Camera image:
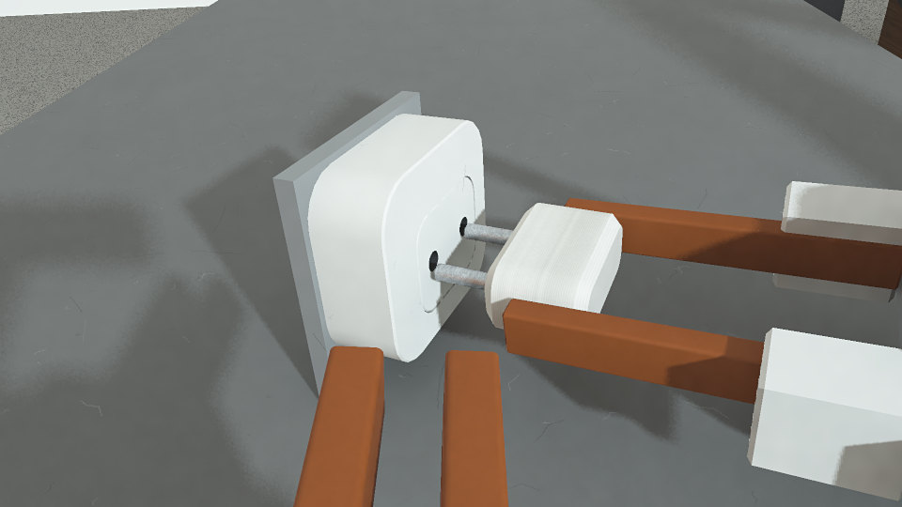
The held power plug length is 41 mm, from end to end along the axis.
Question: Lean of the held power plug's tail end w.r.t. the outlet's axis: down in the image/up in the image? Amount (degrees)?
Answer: Down, 0.1°
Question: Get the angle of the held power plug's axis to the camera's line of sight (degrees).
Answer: 67.3°
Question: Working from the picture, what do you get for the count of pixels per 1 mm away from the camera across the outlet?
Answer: 1.5
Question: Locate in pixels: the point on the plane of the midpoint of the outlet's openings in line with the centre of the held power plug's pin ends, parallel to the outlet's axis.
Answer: [446, 249]
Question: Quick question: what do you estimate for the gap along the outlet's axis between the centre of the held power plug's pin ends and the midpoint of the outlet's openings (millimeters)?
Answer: 1.5 mm
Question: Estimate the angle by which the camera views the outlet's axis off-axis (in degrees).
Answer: 67.0°
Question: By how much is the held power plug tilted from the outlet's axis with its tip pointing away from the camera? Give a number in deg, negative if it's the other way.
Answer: 0.0
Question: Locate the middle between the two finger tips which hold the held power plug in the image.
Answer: [539, 268]
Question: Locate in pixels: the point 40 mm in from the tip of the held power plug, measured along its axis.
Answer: [601, 278]
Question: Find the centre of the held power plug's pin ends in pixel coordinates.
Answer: [451, 250]
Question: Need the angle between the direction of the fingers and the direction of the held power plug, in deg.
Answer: 2.5°
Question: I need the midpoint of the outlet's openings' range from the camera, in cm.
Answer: 18.6 cm
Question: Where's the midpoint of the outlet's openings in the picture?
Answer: [449, 243]
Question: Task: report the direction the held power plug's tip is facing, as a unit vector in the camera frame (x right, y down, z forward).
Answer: [-0.91, -0.17, 0.39]
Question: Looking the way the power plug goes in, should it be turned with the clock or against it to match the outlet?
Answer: With it
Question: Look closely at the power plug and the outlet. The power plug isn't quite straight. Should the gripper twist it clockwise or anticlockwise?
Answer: clockwise
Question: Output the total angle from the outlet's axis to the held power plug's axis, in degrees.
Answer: 0.1°
